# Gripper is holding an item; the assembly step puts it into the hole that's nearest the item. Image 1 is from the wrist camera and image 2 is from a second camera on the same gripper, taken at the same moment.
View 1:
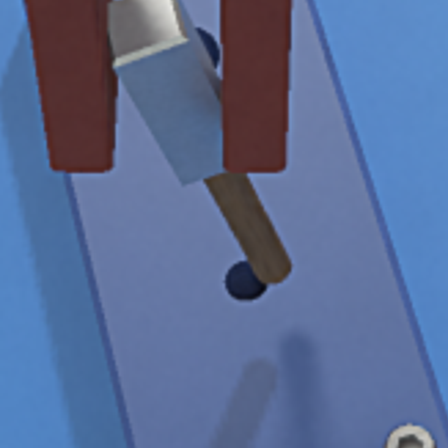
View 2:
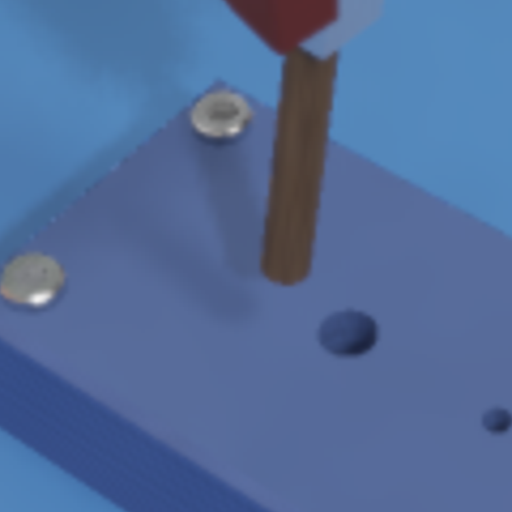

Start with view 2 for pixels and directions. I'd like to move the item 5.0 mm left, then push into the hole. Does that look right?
No. That move goes the wrong way. Swing the item's tail end 8° left, pivoting on its tip. Move the item 5.0 mm right. Then push it straight in.
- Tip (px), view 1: x=273, y=267
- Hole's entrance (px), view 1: x=246, y=280
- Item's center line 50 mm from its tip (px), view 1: x=145, y=29
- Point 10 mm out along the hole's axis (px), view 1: x=237, y=247
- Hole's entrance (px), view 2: x=348, y=333
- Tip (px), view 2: x=285, y=266
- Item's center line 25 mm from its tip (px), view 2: x=311, y=49
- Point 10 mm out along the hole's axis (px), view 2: x=343, y=259
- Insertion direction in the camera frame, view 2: [0.02, 0.72, 0.70]
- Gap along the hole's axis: 9.7 mm
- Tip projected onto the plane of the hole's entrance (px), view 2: x=292, y=338
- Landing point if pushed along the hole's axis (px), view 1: x=281, y=299
